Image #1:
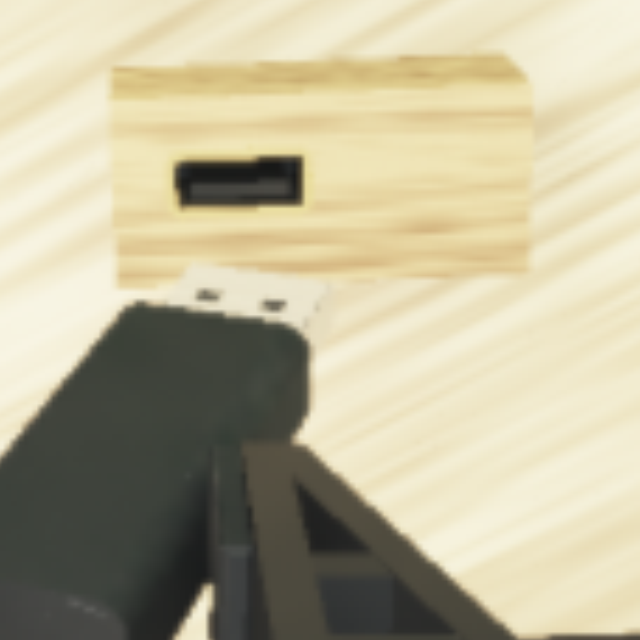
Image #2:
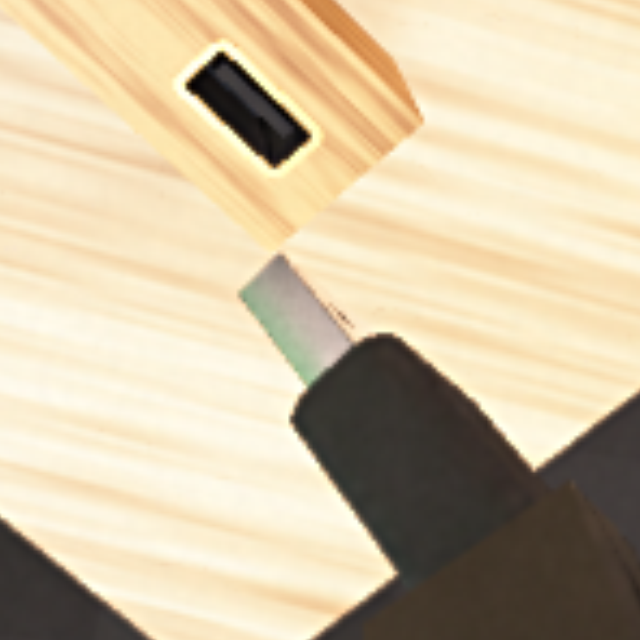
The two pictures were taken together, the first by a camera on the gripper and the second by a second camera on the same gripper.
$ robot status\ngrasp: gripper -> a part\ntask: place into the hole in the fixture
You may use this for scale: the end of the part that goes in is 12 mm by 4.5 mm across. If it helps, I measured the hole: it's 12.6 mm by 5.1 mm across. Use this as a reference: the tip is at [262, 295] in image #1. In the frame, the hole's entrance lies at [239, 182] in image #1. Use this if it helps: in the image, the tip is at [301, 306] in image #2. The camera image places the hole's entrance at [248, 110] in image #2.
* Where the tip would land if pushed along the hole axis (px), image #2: [247, 110]
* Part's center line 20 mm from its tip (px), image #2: [446, 490]
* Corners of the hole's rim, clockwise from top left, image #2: [181, 84], [221, 47], [315, 135], [274, 171]
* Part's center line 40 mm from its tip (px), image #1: [76, 557]
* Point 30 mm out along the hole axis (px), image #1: [257, 273]
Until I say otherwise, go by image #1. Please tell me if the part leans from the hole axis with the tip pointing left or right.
Right
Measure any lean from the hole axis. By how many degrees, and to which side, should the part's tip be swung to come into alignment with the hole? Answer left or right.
22 degrees, left
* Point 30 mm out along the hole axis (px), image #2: [291, 266]
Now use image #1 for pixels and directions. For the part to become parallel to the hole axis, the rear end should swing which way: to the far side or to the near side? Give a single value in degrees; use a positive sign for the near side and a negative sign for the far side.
5
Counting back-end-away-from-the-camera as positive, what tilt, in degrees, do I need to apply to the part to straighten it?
-5 degrees
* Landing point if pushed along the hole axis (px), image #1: [239, 182]
